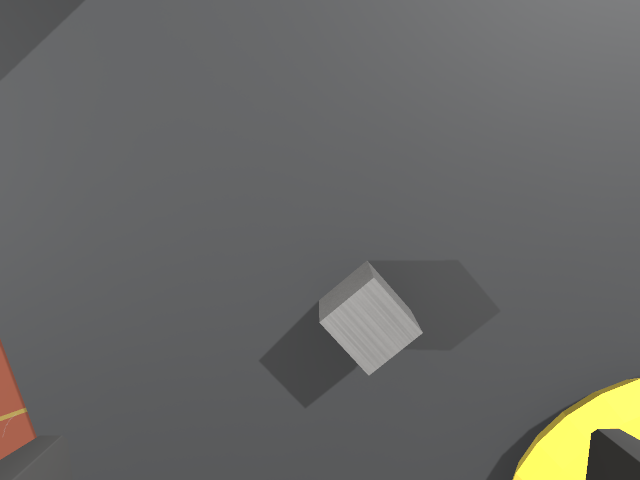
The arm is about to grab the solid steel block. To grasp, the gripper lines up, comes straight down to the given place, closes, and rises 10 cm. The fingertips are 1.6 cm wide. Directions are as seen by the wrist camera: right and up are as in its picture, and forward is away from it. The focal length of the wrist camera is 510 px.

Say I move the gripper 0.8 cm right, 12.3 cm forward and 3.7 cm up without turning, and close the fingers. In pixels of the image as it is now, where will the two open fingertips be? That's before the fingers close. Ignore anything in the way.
(231, 254) and (457, 252)

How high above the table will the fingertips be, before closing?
1.0 cm

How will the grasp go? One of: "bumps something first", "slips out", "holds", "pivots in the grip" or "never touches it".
slips out
